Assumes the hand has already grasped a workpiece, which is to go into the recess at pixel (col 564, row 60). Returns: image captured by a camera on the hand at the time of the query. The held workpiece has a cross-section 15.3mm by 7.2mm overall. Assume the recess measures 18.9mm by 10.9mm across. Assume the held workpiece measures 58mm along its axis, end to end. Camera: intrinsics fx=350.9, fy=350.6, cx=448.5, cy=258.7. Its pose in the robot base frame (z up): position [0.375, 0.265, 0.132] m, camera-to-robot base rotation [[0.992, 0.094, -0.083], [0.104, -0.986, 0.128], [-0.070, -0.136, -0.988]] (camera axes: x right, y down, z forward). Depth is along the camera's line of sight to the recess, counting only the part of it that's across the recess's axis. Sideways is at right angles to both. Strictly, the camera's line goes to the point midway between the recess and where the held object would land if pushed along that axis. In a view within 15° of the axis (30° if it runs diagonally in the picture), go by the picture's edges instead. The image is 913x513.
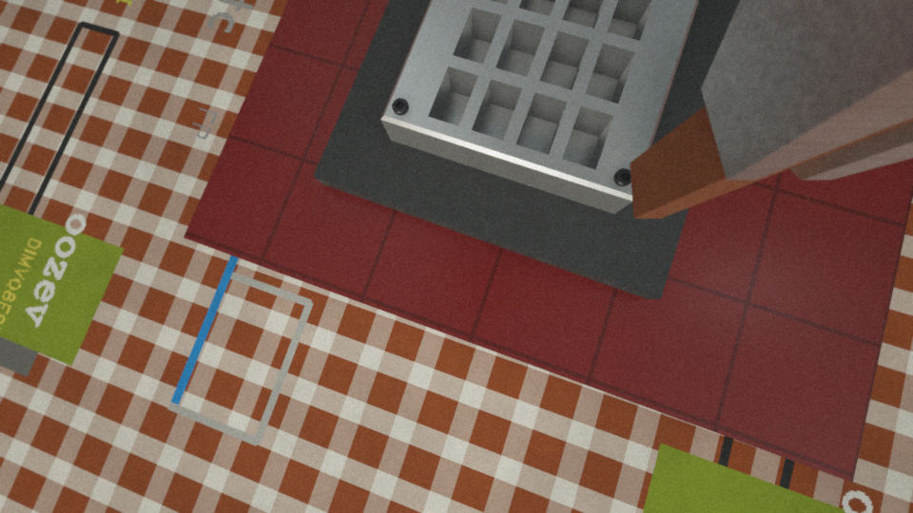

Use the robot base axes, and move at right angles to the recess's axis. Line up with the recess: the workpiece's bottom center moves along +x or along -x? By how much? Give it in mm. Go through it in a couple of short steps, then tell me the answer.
Move right ≈ -40.5 mm, along [0.88, -0.48, 0.00]
Move farther from the camera ≈ 32.2 mm, along [0.48, 0.88, 0.00]
x: -40.5 × 0.88 + 32.2 × 0.48 = -20.2 mm
Answer: -x, 20.2 mm
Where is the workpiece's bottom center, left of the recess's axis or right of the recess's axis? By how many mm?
Right, 40.5 mm
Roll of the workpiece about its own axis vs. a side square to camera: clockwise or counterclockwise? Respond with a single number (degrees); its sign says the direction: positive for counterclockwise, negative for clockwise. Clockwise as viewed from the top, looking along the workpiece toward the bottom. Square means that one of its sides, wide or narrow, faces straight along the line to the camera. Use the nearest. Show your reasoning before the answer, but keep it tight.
Across its bottom, its midline runs from (641, 167) to (645, 215)
Square to the camera, that would run from (630, 170) to (657, 212)
So it's rolled about 29° clockwise
Answer: -29
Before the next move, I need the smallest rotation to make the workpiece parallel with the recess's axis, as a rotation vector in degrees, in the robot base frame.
[-1, -4, 0]
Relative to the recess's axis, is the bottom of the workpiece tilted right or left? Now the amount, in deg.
Left, 4°
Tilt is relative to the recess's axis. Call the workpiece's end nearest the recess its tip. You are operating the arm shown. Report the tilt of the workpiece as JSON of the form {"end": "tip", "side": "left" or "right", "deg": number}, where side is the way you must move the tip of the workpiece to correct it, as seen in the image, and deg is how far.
{"end": "tip", "side": "right", "deg": 4}
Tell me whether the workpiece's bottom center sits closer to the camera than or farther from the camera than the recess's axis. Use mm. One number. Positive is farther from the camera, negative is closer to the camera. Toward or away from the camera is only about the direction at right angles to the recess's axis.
-32.2
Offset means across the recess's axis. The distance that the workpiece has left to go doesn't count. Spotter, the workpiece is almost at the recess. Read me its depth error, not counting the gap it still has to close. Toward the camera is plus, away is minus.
+32.2 mm
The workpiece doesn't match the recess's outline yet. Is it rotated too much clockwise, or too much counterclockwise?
It's rotated too much counterclockwise.
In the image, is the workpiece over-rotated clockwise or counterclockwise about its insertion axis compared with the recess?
counterclockwise
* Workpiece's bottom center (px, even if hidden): (643, 191)
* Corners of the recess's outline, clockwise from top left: (558, 30), (590, 39), (571, 90), (539, 80)
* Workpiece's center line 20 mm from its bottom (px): (695, 162)
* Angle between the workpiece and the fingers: 12°
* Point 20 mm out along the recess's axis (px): (583, 8)
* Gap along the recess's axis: 13.2 mm
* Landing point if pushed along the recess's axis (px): (622, 205)
